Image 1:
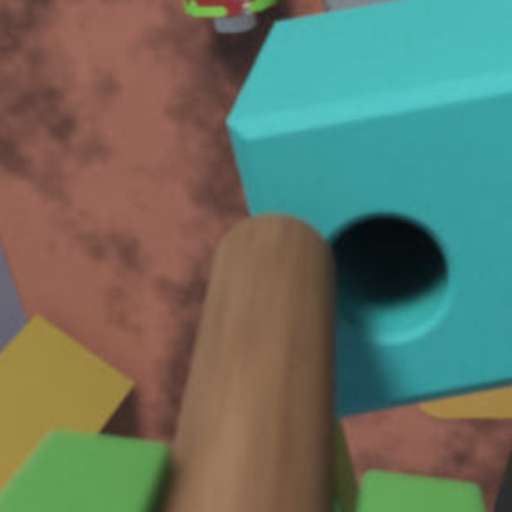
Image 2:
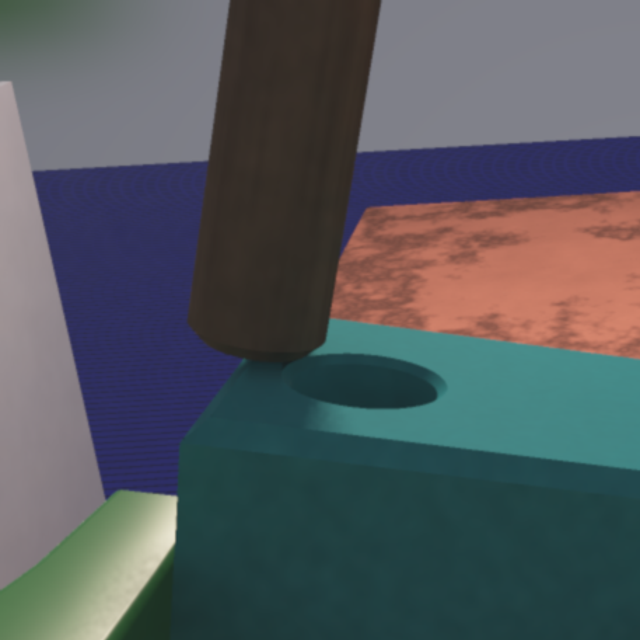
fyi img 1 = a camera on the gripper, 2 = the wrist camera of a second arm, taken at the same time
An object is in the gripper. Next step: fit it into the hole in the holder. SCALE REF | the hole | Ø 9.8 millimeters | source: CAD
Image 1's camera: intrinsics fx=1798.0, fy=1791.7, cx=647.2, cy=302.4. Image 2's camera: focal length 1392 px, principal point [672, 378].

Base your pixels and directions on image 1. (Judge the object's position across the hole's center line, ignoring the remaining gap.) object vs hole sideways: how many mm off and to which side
8.4 mm, left
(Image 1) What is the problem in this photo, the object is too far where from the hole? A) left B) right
A
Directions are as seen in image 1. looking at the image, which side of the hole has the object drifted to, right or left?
left
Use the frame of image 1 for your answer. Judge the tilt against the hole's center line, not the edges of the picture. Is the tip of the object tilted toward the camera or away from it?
away
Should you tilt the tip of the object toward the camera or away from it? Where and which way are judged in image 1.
toward
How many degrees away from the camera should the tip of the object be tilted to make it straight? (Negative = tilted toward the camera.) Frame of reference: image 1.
-3°
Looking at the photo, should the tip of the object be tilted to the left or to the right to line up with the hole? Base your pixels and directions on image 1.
To the right.
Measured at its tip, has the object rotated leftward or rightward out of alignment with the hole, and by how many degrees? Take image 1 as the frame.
Leftward, 3°
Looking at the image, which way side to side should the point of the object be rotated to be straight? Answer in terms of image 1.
Right
